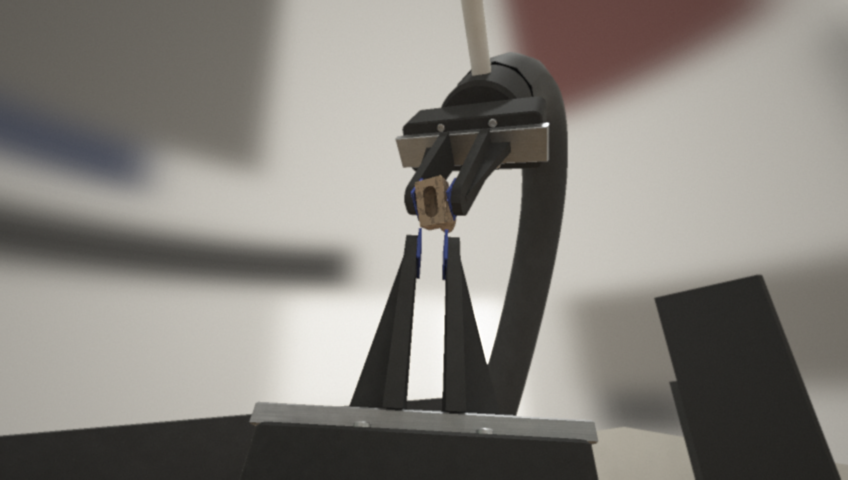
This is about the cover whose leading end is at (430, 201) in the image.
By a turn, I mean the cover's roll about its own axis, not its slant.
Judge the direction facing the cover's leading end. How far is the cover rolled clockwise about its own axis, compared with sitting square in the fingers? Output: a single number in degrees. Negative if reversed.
-13

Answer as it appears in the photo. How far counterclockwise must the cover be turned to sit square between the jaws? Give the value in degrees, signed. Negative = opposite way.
-13

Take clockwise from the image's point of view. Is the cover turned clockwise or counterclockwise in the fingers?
Counterclockwise

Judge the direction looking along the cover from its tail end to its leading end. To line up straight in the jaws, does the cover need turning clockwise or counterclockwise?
Counterclockwise
